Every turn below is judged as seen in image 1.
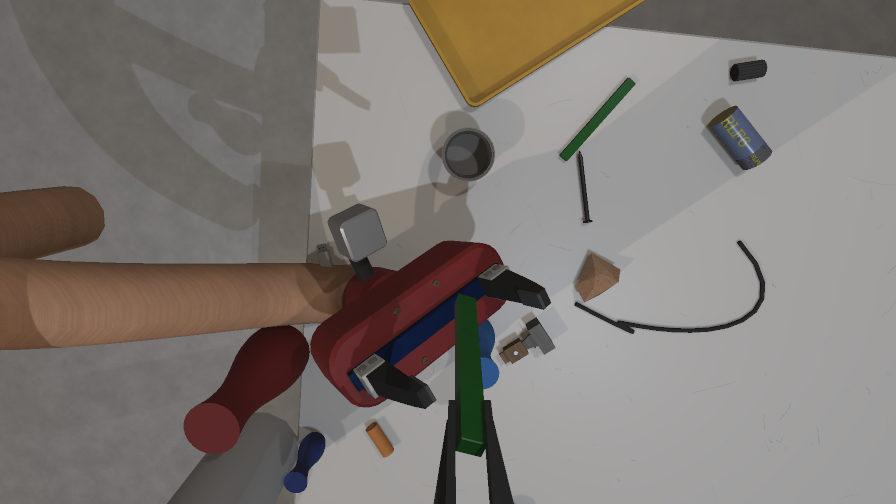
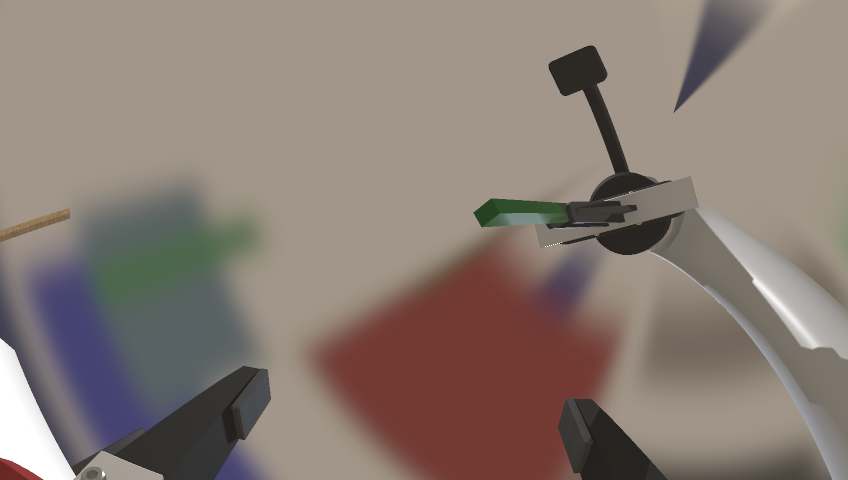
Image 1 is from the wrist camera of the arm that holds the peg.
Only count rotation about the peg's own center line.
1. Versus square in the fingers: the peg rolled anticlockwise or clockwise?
Clockwise
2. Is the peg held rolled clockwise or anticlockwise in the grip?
Clockwise
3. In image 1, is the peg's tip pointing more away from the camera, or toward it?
Away
